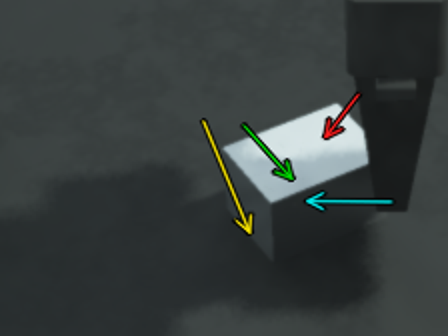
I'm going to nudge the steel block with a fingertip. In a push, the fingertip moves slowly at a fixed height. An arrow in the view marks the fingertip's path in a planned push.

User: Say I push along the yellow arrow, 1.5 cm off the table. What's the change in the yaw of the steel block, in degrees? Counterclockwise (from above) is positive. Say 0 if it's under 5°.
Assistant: 50
